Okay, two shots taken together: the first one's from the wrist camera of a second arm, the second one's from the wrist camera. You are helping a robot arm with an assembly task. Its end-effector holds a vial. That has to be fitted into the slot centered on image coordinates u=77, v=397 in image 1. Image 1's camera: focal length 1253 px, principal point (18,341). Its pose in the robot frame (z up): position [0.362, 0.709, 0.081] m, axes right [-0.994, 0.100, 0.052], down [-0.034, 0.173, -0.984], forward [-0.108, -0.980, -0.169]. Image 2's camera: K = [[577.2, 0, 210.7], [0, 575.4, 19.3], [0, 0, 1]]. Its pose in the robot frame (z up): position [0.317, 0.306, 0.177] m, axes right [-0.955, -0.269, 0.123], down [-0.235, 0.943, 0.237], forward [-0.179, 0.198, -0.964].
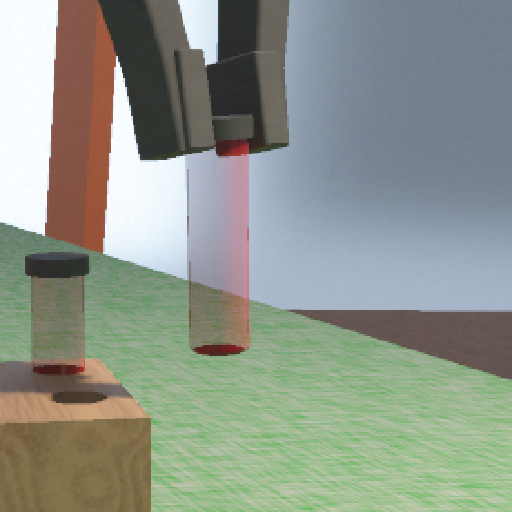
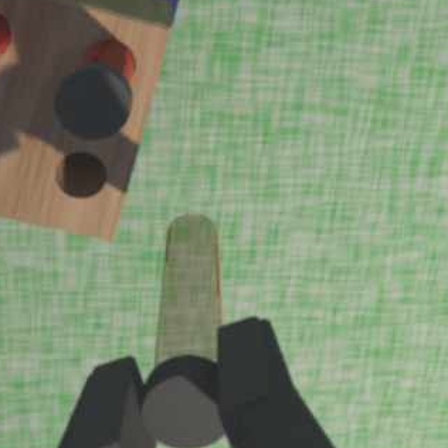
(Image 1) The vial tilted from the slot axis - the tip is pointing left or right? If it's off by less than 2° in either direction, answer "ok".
ok
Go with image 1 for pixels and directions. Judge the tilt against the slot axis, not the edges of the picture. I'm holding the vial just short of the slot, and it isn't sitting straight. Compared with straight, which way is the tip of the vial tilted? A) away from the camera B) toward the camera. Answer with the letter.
A
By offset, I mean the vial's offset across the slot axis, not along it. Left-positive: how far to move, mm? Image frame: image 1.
36.3 mm
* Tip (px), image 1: (219,349)
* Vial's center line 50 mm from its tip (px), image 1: (216,152)
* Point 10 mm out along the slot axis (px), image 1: (76,359)
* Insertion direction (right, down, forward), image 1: [0.02, 0.98, 0.18]
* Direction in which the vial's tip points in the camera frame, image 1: [0.05, 0.98, 0.21]
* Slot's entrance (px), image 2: (81,175)
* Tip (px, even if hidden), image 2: (192,234)
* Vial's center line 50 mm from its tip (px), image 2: (188,377)
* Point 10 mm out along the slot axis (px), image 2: (75,192)
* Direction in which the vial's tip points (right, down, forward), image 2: [-0.02, -0.24, 0.97]
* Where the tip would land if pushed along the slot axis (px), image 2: (191,212)
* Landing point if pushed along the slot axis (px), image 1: (219,395)
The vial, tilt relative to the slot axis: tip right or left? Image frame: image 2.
Right
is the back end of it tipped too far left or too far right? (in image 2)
left
